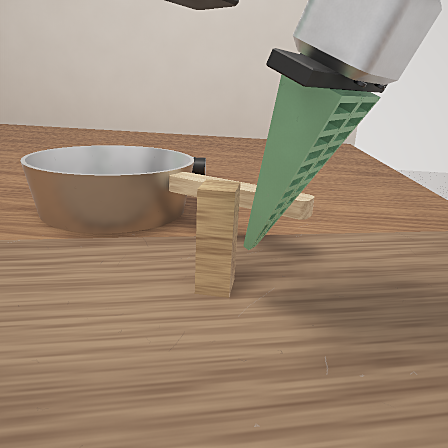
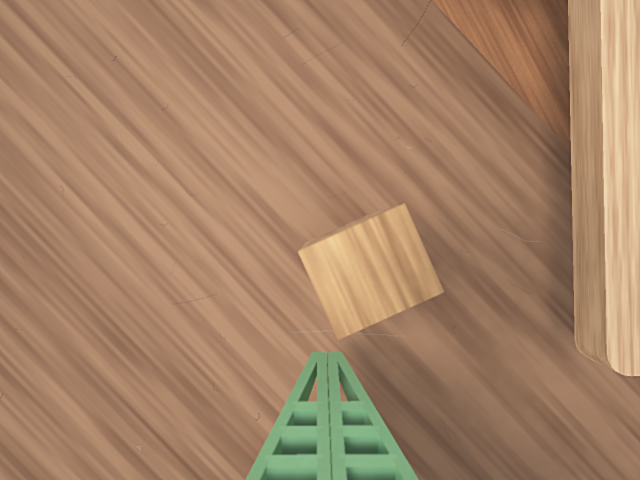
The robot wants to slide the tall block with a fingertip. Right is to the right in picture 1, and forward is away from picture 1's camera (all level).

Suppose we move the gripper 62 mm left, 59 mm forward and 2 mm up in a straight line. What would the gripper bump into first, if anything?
The tall block
